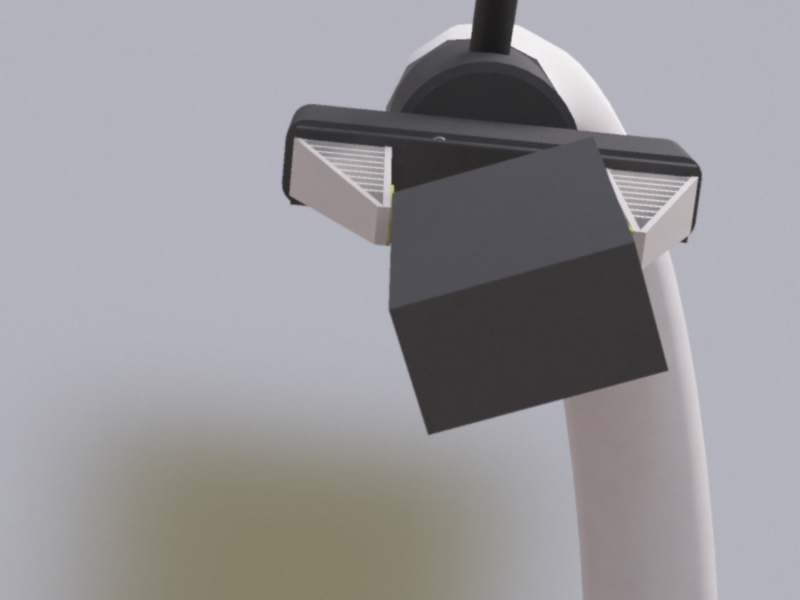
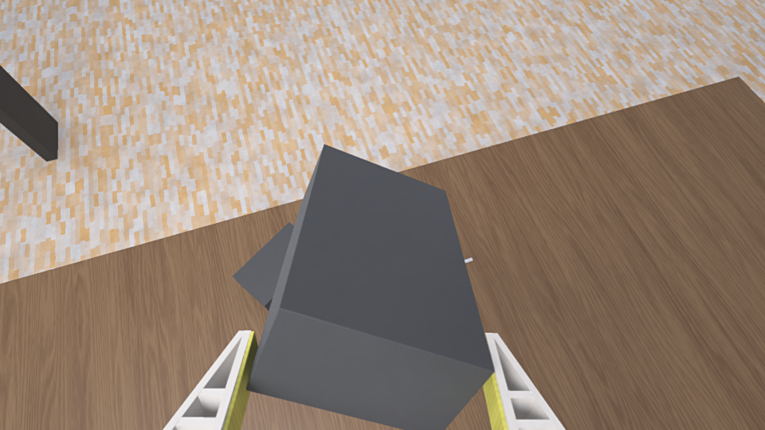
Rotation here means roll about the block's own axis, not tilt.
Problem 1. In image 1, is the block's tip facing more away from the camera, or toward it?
Toward
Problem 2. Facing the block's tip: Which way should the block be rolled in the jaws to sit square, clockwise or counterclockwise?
Clockwise
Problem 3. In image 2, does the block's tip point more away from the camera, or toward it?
Away
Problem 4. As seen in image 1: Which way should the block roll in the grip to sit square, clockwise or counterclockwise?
Clockwise
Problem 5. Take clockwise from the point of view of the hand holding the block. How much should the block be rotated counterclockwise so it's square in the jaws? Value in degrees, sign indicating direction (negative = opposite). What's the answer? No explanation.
+22.1
